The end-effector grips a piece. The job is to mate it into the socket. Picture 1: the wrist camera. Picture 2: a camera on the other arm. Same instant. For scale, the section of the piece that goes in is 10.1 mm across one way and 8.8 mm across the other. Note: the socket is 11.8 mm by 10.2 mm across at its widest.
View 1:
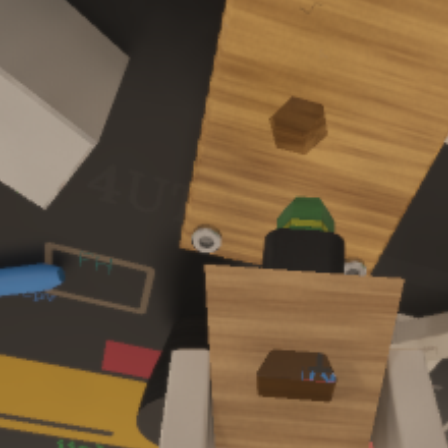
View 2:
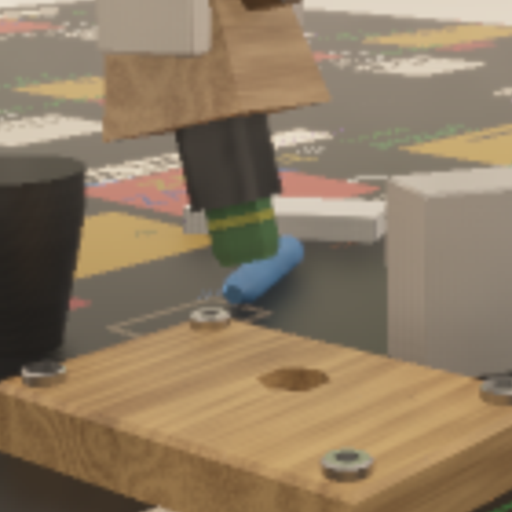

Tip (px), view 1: (306, 211)
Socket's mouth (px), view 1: (298, 126)
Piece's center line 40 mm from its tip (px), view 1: (291, 423)
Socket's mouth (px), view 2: (293, 379)
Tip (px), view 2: (249, 261)
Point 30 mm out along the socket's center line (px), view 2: (289, 182)
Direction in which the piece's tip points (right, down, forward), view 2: [0.20, 0.98, 0.00]
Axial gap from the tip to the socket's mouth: 17.7 mm
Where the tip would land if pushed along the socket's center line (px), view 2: (252, 375)
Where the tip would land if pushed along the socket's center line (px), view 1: (301, 159)
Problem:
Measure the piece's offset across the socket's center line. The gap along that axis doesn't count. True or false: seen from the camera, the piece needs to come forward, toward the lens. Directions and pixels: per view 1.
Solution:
True
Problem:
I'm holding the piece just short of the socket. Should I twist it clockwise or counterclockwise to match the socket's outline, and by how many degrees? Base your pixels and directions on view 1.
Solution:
Clockwise, 15 degrees.
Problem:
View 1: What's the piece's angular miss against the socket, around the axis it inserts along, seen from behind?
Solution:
15 degrees counterclockwise
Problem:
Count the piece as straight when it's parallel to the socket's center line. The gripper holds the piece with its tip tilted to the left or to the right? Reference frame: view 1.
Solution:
The tip is tilted to the right.
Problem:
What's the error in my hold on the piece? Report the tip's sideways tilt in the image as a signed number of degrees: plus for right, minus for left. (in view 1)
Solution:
7°
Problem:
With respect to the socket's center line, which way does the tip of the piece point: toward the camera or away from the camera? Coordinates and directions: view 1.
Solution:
Toward
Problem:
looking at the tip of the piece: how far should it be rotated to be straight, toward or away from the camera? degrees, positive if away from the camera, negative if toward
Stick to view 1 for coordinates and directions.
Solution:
+13°
